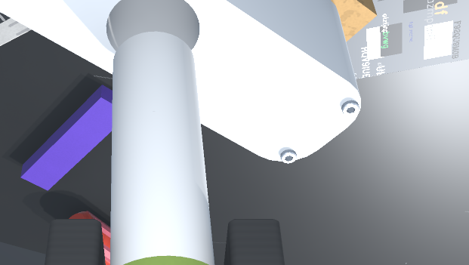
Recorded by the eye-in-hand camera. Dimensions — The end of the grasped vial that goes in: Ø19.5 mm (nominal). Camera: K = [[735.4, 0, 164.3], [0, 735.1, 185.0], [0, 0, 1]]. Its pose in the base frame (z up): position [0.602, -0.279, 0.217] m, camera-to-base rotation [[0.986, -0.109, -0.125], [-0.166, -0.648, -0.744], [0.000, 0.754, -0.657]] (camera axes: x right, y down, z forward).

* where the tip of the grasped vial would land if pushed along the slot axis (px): [153, 49]
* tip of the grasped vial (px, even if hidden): [153, 61]

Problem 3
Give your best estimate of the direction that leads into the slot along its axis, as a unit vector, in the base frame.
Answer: [0.00, 0.00, -1.00]

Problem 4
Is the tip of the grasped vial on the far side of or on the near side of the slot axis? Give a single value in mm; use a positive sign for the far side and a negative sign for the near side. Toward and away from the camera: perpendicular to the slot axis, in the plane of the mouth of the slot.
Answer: +6
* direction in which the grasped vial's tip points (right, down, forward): [-0.04, -0.75, 0.65]

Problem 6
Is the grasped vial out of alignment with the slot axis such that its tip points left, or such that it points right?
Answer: left

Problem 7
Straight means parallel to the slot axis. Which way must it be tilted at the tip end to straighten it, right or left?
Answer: right
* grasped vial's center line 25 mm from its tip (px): [156, 135]
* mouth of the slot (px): [153, 30]
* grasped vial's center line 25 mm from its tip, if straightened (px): [152, 135]

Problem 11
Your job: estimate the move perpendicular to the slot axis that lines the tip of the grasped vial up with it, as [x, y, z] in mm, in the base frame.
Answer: [0.8, 5.6, 0.0]
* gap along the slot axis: 5 mm
